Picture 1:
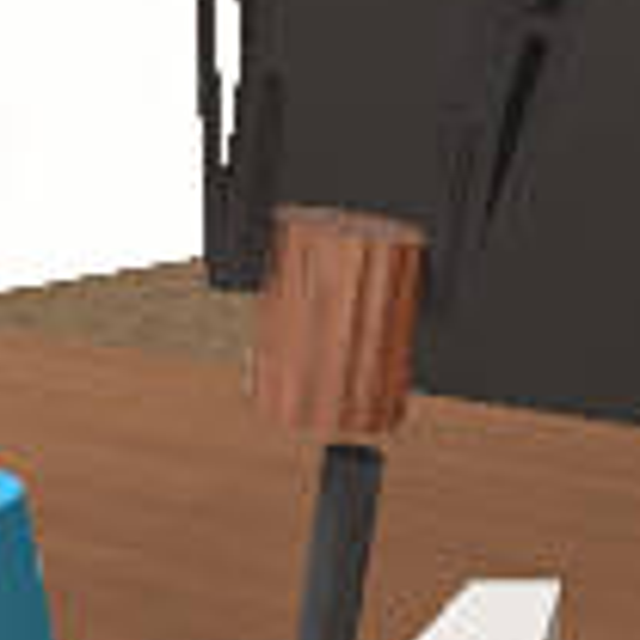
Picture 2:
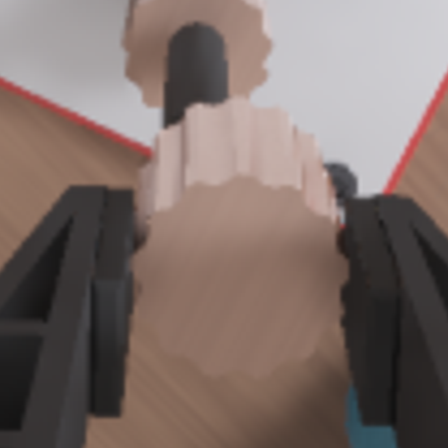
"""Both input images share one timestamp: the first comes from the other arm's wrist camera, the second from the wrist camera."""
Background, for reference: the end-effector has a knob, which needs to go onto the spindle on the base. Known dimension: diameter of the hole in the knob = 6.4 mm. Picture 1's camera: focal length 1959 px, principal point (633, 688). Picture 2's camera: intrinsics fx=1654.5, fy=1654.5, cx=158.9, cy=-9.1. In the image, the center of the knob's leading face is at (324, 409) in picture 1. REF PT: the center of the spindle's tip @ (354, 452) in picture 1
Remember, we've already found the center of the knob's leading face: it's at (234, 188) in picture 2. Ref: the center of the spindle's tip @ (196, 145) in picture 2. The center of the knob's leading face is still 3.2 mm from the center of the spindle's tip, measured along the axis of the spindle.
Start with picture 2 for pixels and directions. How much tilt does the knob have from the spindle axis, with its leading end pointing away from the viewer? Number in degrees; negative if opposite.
-1
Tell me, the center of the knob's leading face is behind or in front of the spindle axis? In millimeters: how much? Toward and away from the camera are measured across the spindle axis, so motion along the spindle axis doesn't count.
Behind, 2.7 mm
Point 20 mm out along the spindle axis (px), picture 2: (195, 228)
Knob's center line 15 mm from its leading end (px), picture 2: (238, 258)
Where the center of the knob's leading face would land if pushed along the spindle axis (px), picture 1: (319, 440)
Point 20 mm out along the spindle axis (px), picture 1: (384, 255)
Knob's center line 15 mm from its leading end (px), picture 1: (344, 261)
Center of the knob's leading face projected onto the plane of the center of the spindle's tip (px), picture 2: (233, 175)
